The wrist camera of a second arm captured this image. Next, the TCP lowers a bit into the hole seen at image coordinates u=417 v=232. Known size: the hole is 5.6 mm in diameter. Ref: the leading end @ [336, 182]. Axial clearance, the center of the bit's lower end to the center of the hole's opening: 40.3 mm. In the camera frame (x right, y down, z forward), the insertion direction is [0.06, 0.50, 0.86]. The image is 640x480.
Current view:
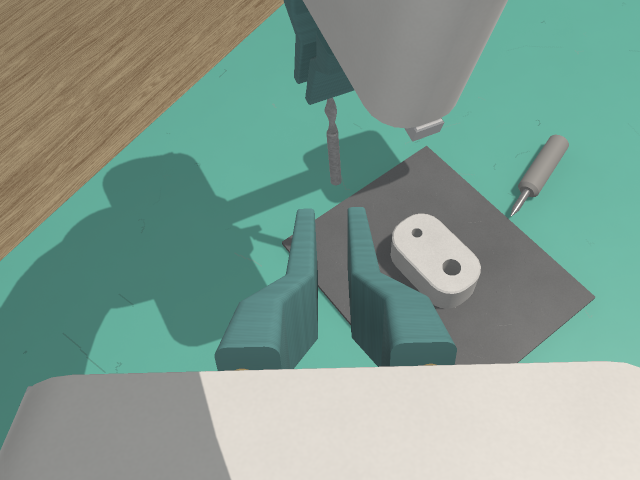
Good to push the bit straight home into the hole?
Not yet. Swing the bit's rear end 8 degrees nearer to the camera, pivoting on its leading end. Shift the bit 42.0 mm to the right and 2.1 mm nearer to the camera. Then push it straight in.
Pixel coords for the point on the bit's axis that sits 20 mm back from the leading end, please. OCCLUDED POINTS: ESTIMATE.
[333, 151]
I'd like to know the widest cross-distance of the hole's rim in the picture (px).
11 px
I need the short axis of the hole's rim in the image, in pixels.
9 px
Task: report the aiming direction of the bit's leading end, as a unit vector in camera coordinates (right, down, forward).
[0.08, 0.62, 0.78]
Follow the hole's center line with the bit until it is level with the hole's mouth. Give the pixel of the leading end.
[338, 225]
